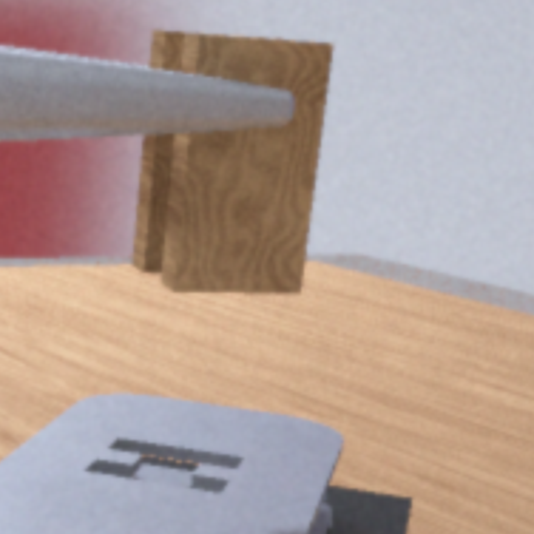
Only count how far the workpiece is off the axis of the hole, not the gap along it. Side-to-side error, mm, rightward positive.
6 mm
